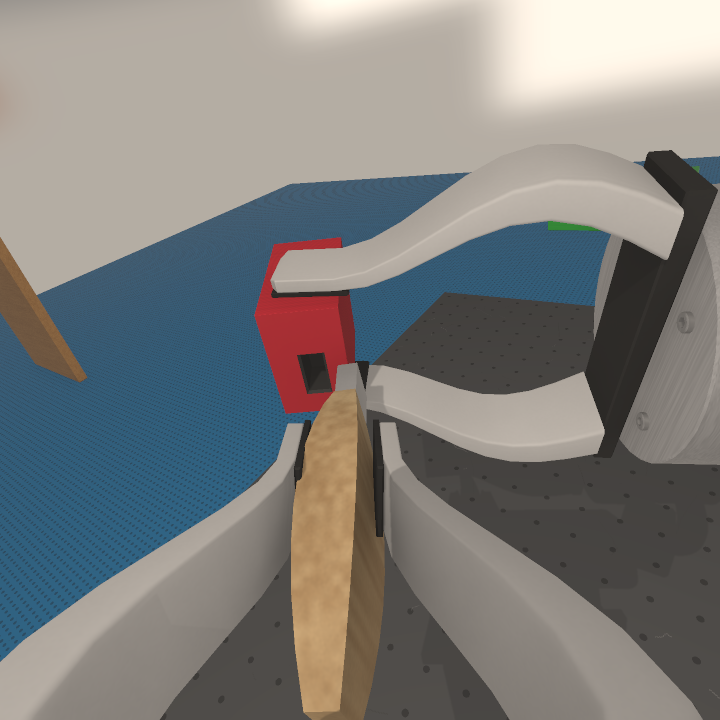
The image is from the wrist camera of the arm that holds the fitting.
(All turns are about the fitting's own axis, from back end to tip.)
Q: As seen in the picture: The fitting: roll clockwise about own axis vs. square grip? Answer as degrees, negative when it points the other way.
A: -12
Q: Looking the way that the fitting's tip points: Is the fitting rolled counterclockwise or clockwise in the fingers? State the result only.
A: Counterclockwise
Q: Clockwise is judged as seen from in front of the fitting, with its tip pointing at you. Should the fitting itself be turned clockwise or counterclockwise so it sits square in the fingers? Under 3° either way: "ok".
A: Counterclockwise
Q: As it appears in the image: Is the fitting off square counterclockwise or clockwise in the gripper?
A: Counterclockwise
